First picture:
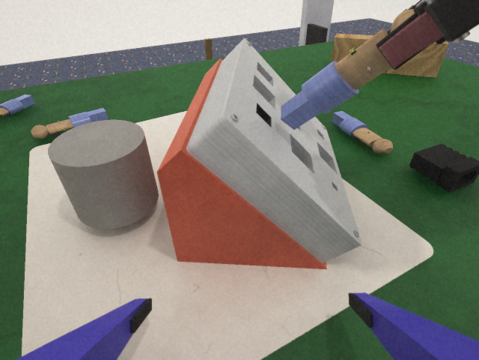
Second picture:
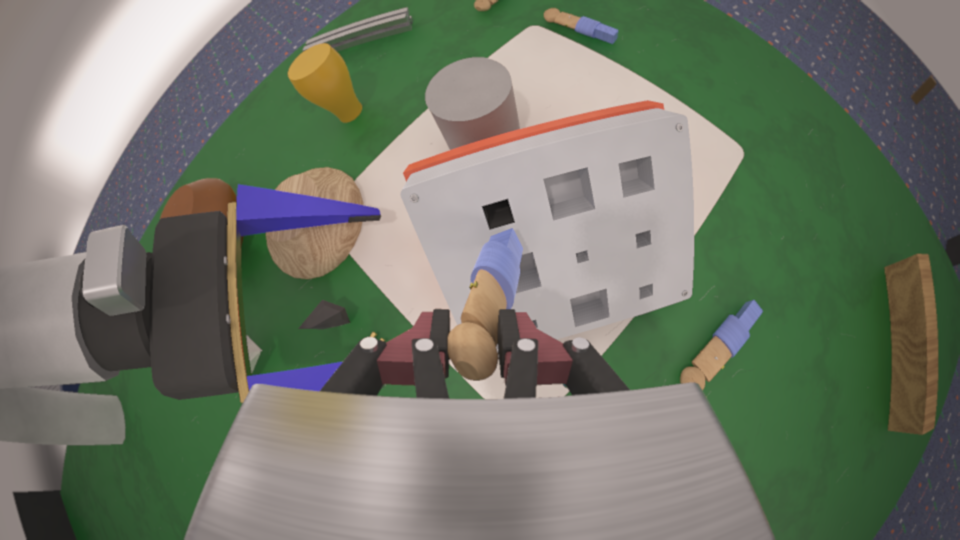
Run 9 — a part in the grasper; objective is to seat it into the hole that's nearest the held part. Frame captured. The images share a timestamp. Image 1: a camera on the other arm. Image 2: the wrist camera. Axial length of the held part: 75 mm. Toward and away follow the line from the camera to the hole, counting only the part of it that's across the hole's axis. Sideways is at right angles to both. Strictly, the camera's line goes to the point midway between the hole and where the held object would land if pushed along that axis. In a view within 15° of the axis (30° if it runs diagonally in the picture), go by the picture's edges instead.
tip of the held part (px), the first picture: [287, 118]
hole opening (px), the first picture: [264, 115]
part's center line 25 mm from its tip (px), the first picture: [325, 92]
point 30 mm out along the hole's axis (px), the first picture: [308, 77]
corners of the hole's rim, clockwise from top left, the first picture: [256, 102], [271, 117], [271, 127], [256, 112]
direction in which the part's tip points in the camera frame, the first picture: [-0.64, 0.39, 0.66]
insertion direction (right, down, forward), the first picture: [-0.70, 0.53, 0.48]
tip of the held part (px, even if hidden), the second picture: [507, 241]
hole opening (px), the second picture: [498, 214]
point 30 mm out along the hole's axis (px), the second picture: [504, 244]
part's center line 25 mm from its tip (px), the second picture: [497, 272]
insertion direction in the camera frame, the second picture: [-0.03, -0.51, 0.86]
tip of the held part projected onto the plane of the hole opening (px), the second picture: [505, 233]
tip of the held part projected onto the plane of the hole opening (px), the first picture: [276, 127]
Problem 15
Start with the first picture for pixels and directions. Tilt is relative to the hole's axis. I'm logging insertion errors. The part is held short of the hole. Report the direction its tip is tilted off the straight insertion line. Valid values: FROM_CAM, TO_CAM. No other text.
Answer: FROM_CAM
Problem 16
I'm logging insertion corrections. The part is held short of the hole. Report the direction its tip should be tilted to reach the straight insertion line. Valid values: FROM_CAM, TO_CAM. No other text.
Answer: TO_CAM
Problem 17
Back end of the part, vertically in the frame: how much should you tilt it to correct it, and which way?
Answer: 3°, up
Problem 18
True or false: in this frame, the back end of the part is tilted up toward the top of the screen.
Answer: False
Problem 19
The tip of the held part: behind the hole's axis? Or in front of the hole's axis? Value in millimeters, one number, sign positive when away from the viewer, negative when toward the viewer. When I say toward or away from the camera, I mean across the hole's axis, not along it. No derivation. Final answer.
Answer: 4
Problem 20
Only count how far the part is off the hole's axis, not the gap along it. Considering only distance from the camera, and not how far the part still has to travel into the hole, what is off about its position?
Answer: It is too far from the camera
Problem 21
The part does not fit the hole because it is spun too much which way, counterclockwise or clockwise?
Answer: counterclockwise
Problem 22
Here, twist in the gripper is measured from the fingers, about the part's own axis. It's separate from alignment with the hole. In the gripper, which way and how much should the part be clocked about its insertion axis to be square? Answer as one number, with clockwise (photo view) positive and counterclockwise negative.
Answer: 30°
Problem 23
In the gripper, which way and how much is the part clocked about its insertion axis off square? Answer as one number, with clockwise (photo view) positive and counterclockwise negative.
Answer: -30°
